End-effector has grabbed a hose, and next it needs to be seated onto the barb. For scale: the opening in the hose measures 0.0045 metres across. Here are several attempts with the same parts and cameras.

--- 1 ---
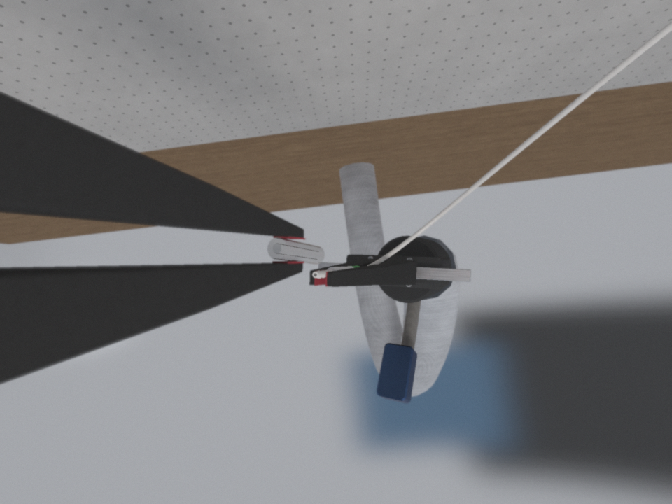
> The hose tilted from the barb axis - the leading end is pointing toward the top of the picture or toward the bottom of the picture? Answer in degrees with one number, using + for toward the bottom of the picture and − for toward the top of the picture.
4
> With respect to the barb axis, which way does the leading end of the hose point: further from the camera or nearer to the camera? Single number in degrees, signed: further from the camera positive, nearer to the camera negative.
1
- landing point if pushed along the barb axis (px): (317, 255)

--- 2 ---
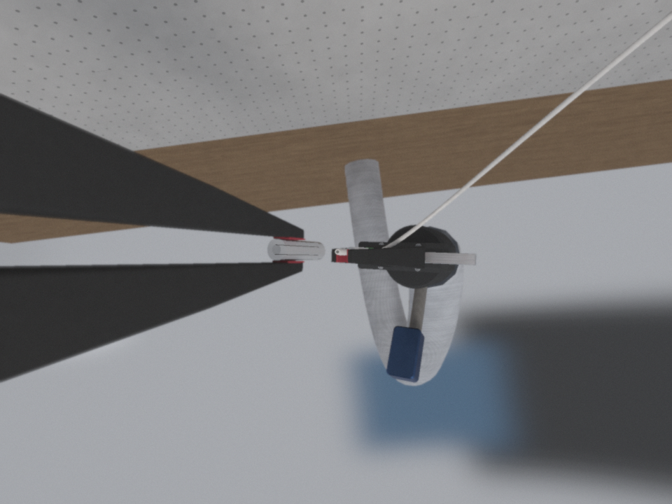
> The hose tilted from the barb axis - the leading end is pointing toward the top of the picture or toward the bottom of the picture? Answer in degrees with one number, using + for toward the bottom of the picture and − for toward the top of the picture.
0
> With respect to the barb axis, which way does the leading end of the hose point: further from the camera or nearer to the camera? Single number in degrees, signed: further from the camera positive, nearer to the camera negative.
0
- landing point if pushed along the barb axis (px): (337, 251)

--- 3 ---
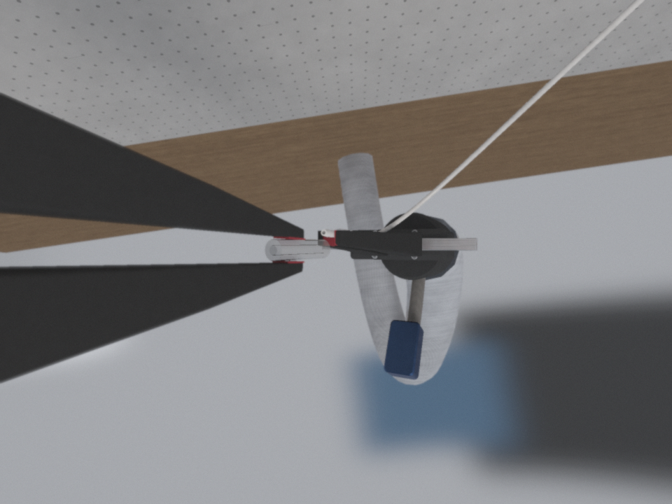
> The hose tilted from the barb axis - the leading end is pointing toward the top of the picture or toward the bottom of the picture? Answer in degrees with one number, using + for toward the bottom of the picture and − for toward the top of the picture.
-3
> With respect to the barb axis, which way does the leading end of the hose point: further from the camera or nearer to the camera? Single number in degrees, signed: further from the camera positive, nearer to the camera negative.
-8
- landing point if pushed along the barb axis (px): (323, 248)

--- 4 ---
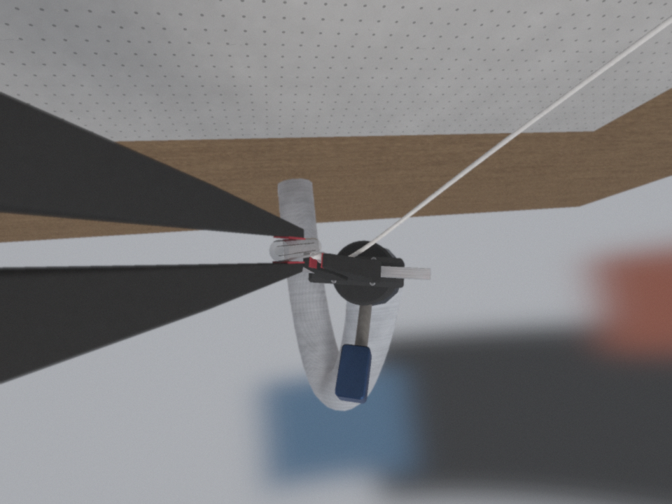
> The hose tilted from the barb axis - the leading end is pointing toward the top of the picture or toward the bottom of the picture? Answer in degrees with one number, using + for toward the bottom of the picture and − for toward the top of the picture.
-10
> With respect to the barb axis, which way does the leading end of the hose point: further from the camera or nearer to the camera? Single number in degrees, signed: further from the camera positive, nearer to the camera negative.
-4
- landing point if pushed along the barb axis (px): (315, 247)

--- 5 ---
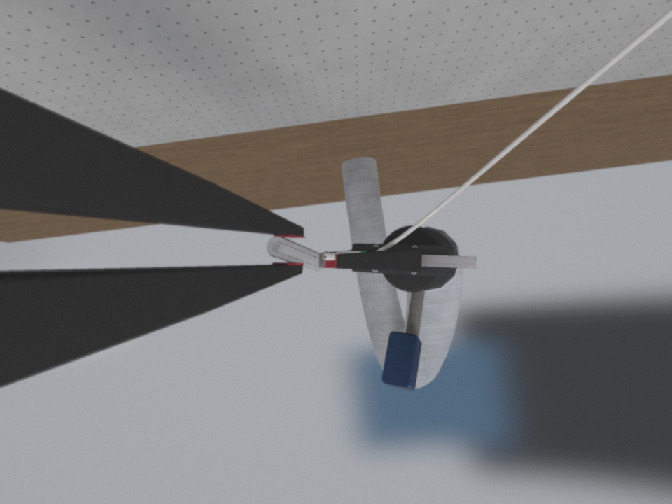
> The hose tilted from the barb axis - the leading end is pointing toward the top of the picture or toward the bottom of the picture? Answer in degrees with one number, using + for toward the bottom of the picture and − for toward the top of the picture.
12
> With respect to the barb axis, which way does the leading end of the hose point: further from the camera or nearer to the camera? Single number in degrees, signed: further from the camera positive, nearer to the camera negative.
-2
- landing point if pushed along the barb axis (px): (324, 262)

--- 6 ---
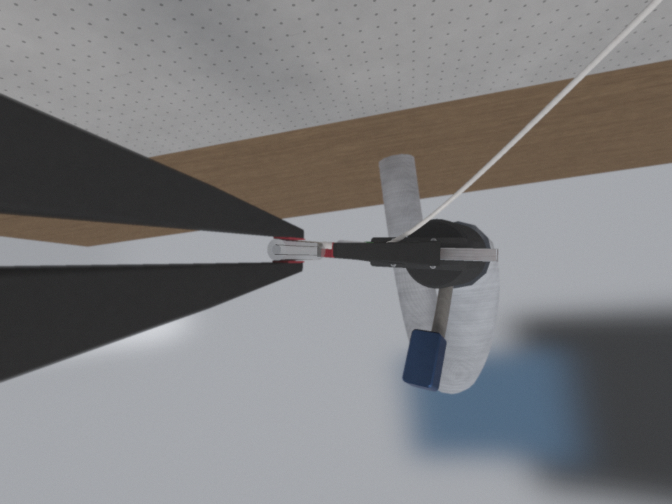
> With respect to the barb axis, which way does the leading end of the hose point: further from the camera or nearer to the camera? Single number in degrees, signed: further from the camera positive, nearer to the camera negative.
8
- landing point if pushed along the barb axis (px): (320, 251)

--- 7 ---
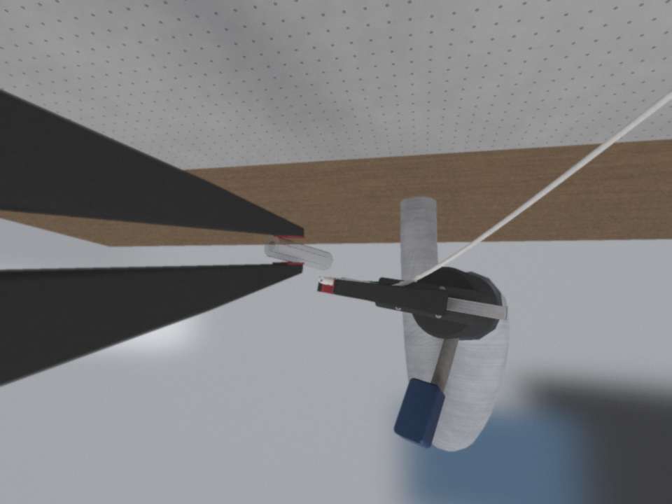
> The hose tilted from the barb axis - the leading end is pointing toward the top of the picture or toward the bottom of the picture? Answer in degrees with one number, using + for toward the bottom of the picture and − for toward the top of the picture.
2
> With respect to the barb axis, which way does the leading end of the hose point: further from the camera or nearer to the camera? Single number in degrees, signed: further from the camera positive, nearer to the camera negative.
-3
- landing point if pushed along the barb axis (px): (326, 261)

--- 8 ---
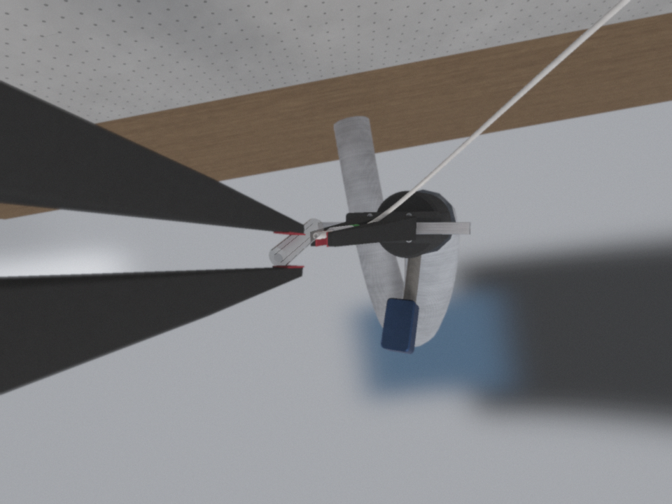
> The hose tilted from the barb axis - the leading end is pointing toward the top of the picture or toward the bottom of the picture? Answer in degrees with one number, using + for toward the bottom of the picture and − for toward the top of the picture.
-18
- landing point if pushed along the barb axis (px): (318, 226)
